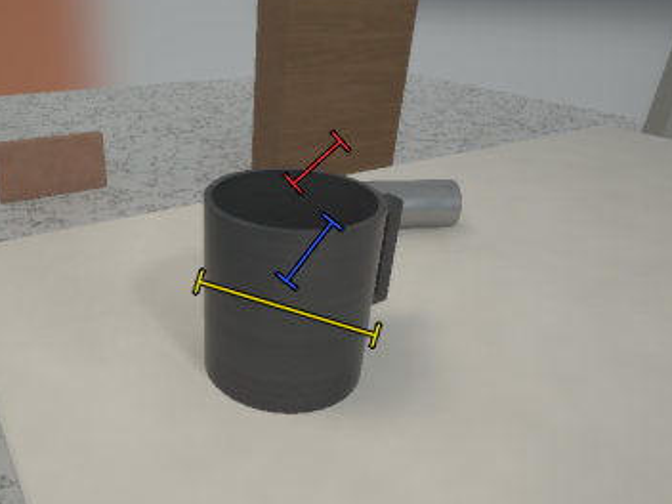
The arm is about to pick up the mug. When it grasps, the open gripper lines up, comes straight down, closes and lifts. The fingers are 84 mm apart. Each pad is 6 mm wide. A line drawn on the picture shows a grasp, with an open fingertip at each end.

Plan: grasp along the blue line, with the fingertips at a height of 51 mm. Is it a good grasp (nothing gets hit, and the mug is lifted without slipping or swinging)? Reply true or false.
true
